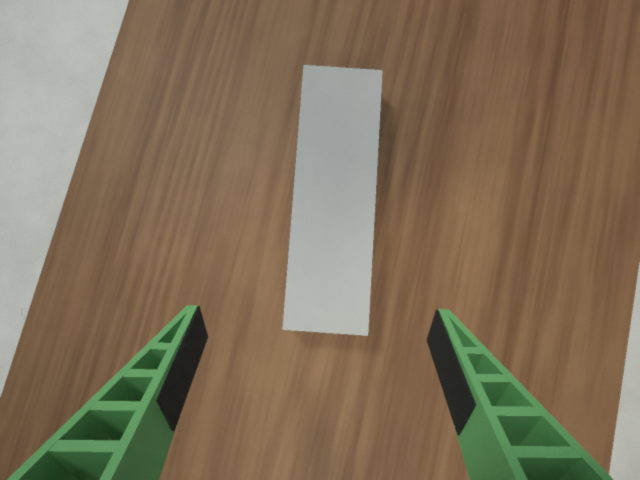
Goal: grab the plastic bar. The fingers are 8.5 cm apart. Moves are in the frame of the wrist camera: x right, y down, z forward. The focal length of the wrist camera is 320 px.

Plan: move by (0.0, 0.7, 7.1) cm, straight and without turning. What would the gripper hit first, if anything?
The table

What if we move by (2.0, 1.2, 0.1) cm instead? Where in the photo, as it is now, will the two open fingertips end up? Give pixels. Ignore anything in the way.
(258, 352) and (481, 355)

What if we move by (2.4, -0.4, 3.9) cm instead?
(280, 293) and (451, 296)

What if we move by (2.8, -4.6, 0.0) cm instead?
(278, 198) and (505, 201)

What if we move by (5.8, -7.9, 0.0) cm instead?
(359, 111) and (585, 114)

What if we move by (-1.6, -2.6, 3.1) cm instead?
(194, 250) and (374, 253)

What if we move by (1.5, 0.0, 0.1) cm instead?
(245, 321) and (470, 324)

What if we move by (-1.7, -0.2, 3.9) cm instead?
(197, 297) and (368, 300)
